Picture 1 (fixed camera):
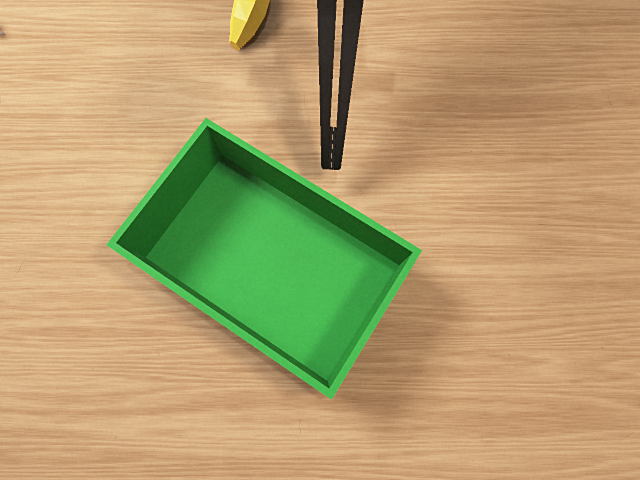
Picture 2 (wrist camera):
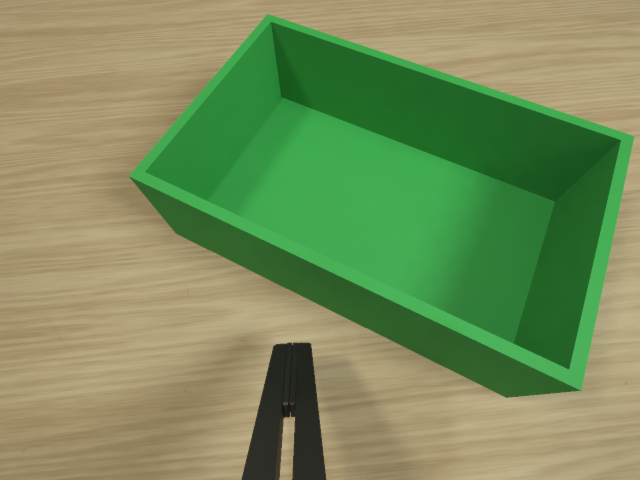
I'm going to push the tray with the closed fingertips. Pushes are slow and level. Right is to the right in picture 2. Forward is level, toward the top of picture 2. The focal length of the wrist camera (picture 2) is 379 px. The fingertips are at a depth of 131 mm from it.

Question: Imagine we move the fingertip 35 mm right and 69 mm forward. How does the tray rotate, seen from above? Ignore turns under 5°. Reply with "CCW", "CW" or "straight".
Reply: straight

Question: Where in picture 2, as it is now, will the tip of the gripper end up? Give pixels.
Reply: (380, 179)

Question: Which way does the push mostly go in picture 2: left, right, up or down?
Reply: up

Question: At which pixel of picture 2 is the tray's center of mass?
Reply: (375, 198)

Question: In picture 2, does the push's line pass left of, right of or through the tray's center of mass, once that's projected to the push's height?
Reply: Through it

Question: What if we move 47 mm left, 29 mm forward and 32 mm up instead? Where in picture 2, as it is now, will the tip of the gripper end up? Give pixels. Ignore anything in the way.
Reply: (132, 235)

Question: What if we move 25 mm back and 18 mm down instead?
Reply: (294, 425)
